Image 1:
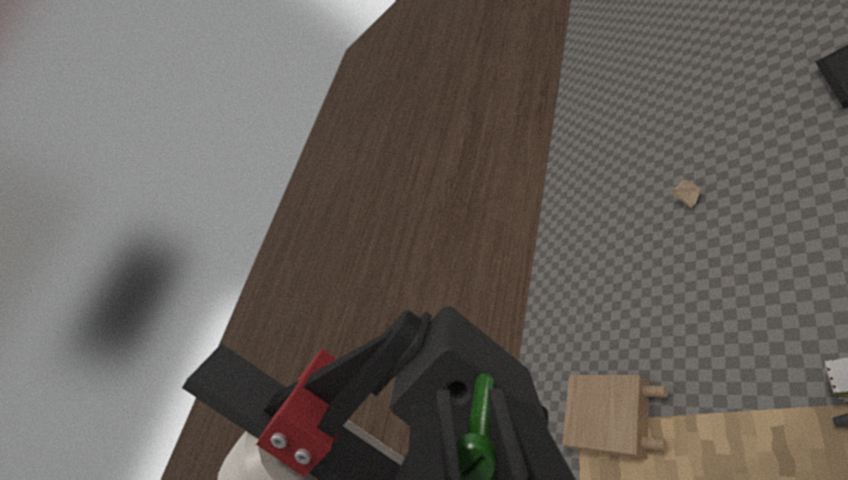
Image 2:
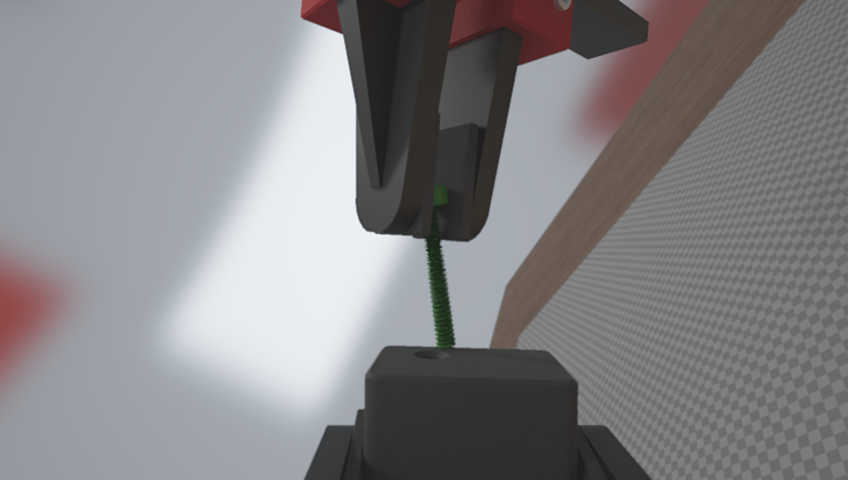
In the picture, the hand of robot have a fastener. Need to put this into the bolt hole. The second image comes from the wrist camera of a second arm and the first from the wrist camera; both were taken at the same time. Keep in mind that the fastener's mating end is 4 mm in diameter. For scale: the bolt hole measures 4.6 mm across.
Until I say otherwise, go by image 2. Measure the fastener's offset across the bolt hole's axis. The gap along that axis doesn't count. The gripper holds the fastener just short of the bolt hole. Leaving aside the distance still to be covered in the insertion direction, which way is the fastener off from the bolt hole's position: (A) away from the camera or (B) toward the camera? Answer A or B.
A
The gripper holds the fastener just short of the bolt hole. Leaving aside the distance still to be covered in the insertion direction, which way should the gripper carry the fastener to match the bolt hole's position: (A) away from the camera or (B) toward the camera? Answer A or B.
B
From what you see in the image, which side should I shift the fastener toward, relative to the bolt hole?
The left
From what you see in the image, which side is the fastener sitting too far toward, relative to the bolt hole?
The right
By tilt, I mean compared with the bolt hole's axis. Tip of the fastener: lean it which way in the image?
Left
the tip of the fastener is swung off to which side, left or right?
right
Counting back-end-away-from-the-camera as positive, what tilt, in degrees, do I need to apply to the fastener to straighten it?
3 degrees
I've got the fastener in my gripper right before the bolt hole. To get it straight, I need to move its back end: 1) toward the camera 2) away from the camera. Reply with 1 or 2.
2
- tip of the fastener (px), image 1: [485, 381]
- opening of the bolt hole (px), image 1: [457, 392]
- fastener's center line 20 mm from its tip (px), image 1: [478, 430]
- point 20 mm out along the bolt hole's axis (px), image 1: [459, 449]
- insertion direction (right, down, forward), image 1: [0.06, -0.24, 0.97]
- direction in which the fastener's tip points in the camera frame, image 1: [0.20, -0.18, 0.96]
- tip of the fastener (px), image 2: [446, 345]
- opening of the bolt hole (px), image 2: [430, 354]
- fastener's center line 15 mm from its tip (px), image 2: [436, 268]
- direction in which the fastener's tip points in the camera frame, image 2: [0.13, 0.99, 0.03]
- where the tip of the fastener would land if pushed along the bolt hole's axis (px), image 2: [446, 347]
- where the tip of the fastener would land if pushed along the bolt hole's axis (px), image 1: [484, 380]
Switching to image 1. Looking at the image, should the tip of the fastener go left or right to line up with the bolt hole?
left
